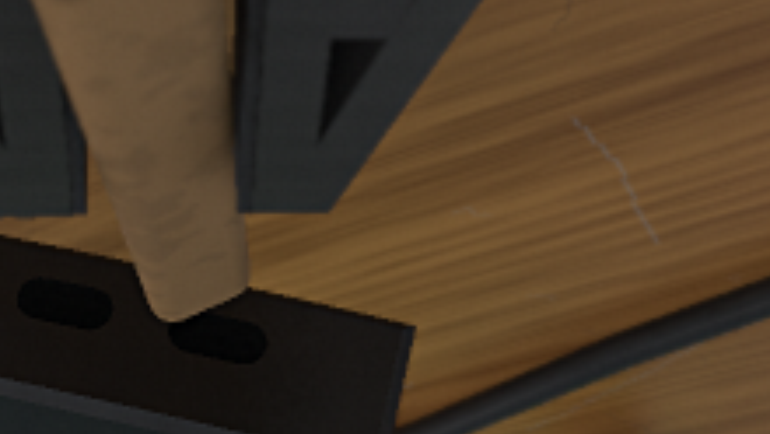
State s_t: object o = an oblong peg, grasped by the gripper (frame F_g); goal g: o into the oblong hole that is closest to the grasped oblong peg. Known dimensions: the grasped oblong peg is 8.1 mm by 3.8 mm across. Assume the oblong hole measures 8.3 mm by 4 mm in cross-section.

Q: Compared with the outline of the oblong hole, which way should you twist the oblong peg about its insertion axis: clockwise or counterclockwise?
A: Twist it clockwise.

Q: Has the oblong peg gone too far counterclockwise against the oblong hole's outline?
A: Yes

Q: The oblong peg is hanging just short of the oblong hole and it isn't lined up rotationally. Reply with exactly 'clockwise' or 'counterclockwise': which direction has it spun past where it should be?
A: counterclockwise

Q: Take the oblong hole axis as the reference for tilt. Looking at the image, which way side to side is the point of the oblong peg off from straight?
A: Right

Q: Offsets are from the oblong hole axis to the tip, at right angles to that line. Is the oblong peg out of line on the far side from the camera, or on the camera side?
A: On the camera side, 1.0 mm.

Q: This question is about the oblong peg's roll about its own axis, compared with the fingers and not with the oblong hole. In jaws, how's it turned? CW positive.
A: -23°

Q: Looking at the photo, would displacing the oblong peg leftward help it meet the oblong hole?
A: No

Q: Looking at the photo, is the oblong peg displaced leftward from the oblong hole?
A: Yes

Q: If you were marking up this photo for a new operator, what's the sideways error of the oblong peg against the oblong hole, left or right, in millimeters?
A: Left, 1.4 mm

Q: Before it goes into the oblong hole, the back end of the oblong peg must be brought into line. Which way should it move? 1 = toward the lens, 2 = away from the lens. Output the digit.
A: 2

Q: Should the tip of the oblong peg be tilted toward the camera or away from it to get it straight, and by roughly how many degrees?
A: Toward the camera, 13°
